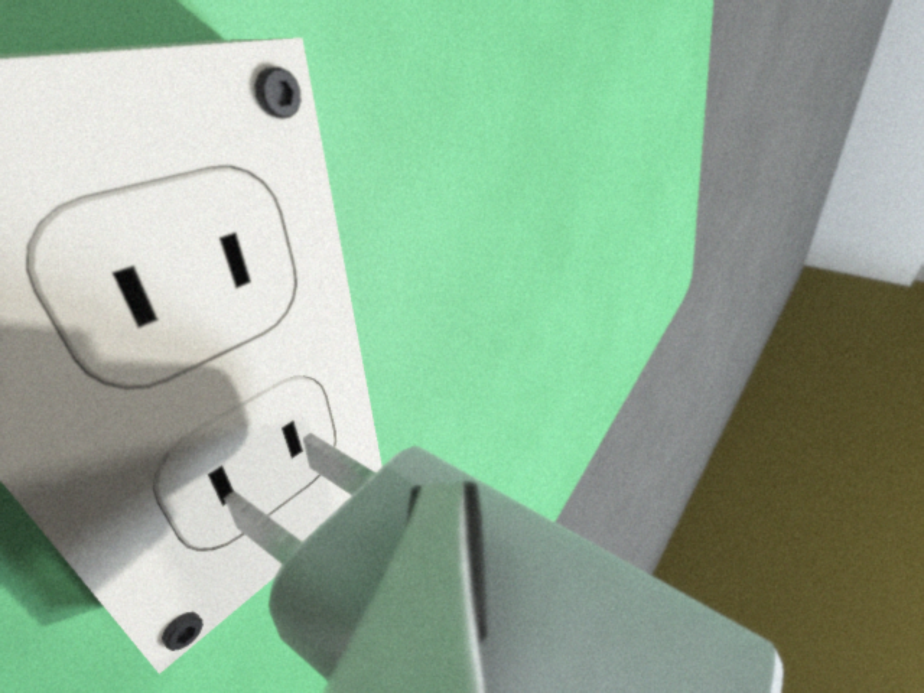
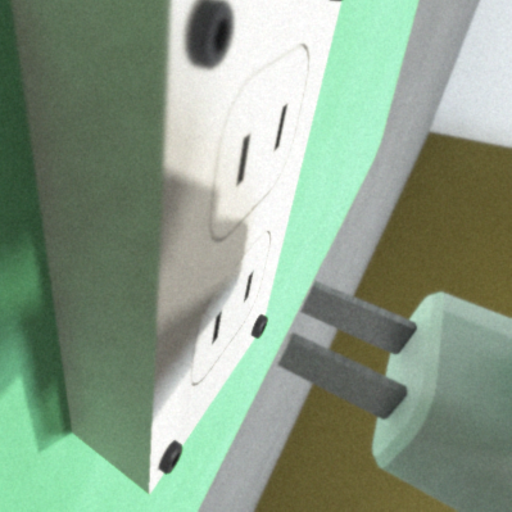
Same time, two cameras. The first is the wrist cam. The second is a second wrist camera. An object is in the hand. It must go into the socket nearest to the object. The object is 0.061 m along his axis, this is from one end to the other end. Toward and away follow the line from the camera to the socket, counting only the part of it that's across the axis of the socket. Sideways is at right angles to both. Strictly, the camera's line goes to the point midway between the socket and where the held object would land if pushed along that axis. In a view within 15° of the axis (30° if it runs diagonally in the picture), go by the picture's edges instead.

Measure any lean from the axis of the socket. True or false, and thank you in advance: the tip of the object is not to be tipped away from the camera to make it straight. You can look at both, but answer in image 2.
False
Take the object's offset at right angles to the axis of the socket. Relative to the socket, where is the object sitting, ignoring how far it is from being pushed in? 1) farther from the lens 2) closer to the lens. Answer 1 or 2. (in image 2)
2
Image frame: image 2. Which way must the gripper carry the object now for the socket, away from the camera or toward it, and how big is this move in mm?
Away from the camera, 6.2 mm.
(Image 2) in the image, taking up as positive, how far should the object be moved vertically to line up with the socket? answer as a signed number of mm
-2.3 mm
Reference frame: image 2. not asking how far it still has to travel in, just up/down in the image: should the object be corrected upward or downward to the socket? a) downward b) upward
a
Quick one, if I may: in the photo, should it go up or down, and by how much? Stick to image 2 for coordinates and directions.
Down, 2.3 mm
